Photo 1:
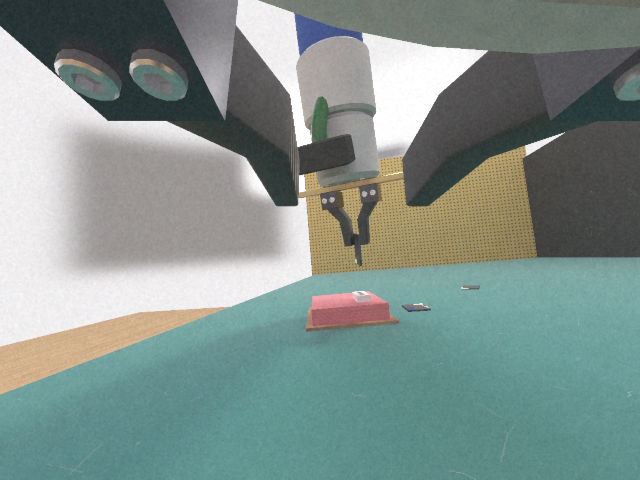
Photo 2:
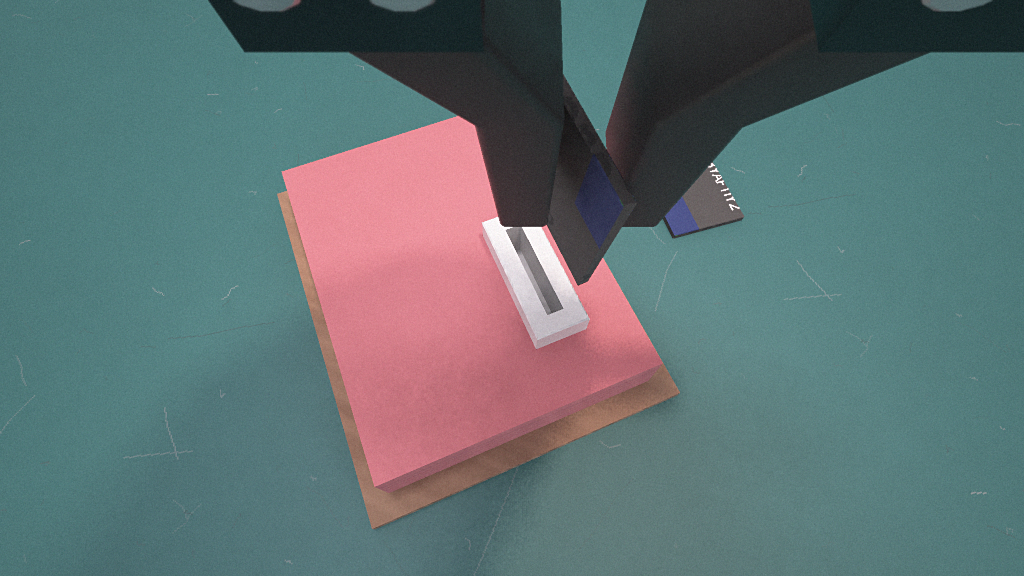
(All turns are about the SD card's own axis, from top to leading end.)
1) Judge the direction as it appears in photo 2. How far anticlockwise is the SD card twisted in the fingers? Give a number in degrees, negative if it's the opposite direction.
25
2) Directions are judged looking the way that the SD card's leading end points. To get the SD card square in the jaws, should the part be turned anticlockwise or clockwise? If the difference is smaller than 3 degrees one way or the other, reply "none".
Clockwise
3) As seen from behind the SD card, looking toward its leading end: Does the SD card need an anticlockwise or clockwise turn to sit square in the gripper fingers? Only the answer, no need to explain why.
Clockwise
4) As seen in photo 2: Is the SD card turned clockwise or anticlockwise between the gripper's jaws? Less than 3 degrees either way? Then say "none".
Anticlockwise
